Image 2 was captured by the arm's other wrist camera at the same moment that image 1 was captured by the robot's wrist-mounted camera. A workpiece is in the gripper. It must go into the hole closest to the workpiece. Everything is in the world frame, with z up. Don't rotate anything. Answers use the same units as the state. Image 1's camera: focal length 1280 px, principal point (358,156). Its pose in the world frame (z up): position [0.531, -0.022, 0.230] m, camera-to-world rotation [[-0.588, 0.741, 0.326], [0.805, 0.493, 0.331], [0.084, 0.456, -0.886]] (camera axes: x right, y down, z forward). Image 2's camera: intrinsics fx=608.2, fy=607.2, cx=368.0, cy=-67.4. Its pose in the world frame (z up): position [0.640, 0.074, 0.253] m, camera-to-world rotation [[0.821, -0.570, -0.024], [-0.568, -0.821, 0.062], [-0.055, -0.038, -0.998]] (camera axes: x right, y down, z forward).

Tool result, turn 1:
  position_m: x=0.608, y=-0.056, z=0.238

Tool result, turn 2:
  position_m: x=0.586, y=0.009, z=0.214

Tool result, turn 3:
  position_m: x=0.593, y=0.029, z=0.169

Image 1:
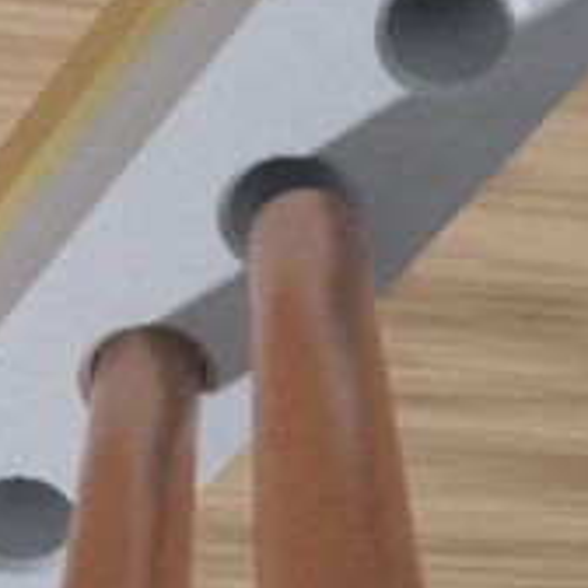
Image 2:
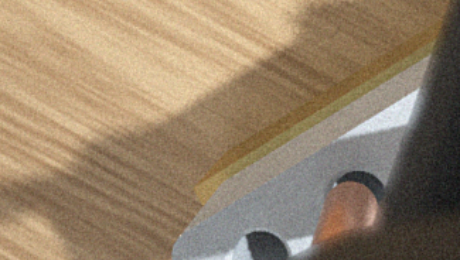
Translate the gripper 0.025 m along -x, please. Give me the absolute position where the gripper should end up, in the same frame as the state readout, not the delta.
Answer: x=0.568, y=0.029, z=0.169
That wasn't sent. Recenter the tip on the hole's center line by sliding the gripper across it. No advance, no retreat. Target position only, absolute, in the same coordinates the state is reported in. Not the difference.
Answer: x=0.594, y=0.028, z=0.169
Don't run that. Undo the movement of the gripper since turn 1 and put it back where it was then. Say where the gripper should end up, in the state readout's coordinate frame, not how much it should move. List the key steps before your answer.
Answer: Now at x=0.593, y=0.029, z=0.169
Move by x=0.015, y=-0.085, z=0.069
x: 0.593 + 0.015 = 0.608
y: 0.029 - 0.085 = -0.056
z: 0.169 + 0.069 = 0.238
So: x=0.608, y=-0.056, z=0.238
